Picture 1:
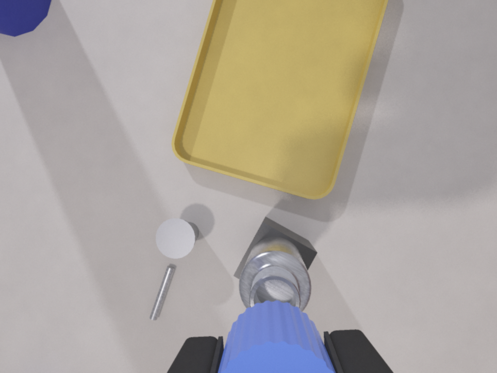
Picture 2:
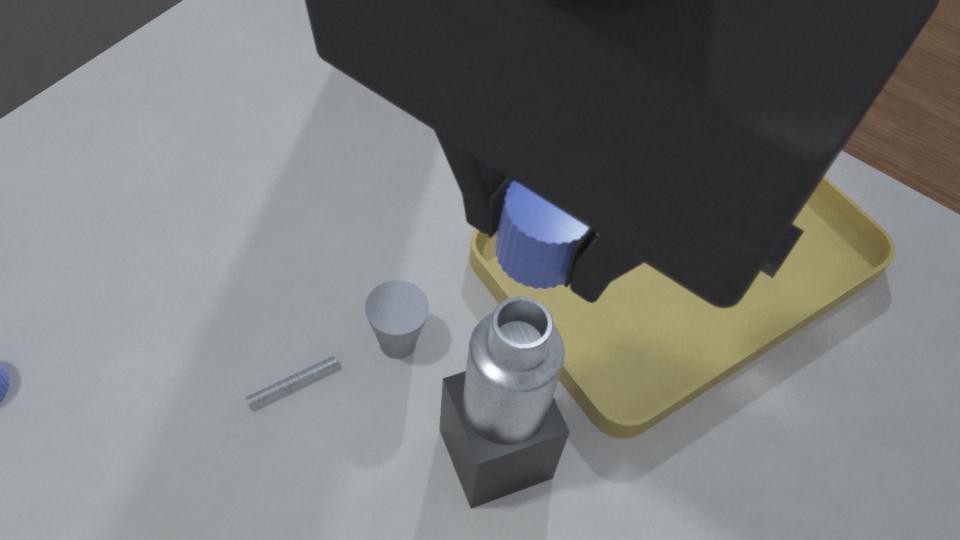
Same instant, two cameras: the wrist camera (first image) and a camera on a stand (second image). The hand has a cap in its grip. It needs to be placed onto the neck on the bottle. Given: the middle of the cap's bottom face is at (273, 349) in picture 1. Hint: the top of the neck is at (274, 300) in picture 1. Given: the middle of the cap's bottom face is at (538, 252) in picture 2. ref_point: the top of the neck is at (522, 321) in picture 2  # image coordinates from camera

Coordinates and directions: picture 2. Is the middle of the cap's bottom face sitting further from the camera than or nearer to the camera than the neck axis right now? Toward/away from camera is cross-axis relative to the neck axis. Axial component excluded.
further
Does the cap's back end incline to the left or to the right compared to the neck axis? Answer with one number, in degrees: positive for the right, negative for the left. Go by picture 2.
2
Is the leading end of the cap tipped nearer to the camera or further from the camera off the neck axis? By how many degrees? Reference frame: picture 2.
0 deg
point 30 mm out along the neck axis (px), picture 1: (274, 332)
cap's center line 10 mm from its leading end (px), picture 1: (275, 368)
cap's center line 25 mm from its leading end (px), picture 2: (551, 205)
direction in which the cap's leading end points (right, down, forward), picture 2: [-0.10, 0.54, 0.84]
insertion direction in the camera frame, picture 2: [-0.07, 0.55, 0.83]
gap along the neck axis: 43.3 mm
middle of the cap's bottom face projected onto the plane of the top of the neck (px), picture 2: (524, 319)
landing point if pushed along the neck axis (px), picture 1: (274, 298)
